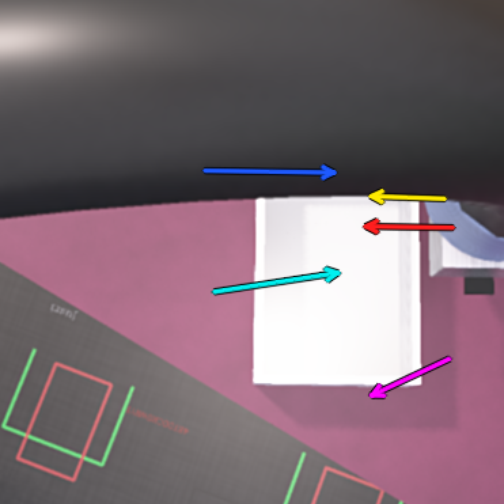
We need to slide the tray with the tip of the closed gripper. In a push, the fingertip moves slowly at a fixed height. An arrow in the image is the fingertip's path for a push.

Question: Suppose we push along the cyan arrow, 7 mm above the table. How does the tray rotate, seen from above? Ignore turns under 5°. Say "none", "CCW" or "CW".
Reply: none
